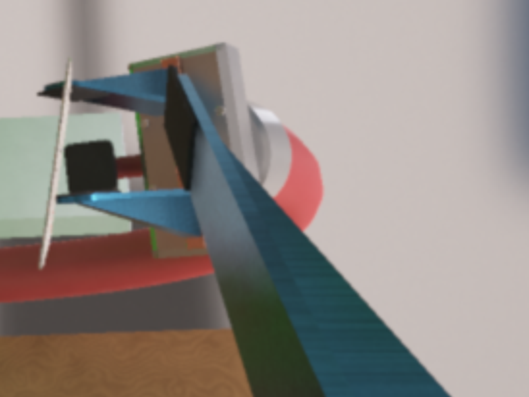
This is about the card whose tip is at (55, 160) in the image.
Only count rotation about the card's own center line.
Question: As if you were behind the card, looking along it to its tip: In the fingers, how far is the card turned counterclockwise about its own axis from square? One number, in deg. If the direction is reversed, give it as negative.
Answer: 14
